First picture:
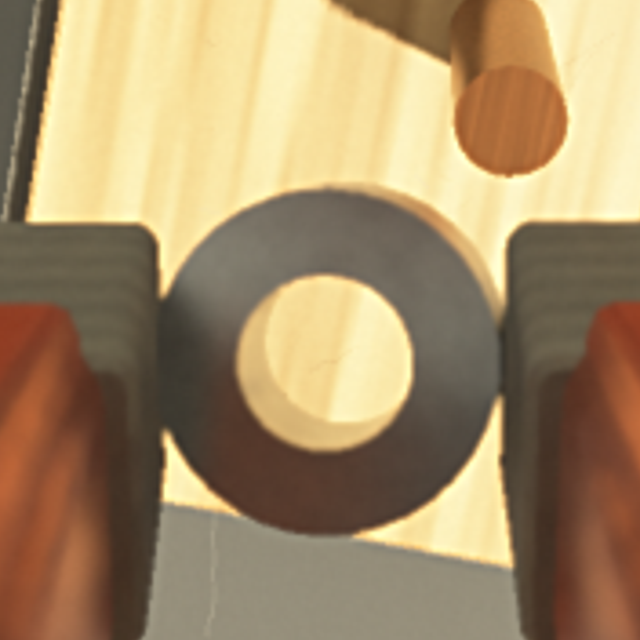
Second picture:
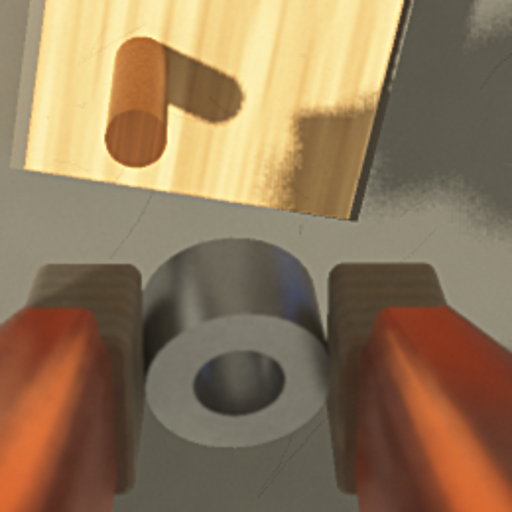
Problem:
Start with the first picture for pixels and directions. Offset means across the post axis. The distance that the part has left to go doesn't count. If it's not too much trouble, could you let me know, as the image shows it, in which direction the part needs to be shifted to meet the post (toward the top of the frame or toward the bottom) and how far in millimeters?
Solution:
Toward the top of the frame, 1 mm
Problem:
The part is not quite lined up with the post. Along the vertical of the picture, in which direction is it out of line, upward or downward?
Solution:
Downward
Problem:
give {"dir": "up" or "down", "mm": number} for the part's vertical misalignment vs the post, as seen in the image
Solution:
{"dir": "down", "mm": 1}
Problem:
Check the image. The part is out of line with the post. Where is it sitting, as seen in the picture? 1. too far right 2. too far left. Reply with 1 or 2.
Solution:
2
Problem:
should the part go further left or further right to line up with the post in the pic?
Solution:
further right
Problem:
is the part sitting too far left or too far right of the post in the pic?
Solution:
too far left
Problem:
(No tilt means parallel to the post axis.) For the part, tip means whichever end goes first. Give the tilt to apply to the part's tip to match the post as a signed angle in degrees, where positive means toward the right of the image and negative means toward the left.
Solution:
-4°
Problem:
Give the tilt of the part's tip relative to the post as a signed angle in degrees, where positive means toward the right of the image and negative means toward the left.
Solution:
+4°
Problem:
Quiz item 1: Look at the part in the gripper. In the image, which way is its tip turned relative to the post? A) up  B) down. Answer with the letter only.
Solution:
B
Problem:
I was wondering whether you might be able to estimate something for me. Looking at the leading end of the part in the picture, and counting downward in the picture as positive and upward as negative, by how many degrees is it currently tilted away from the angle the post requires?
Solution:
+13°
